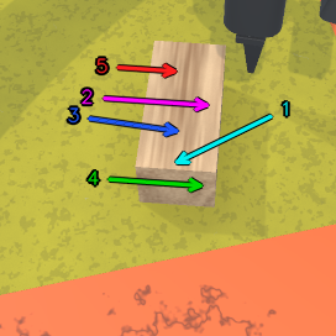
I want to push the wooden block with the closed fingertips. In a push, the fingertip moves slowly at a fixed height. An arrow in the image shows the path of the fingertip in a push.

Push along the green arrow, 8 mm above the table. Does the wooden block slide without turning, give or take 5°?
No.
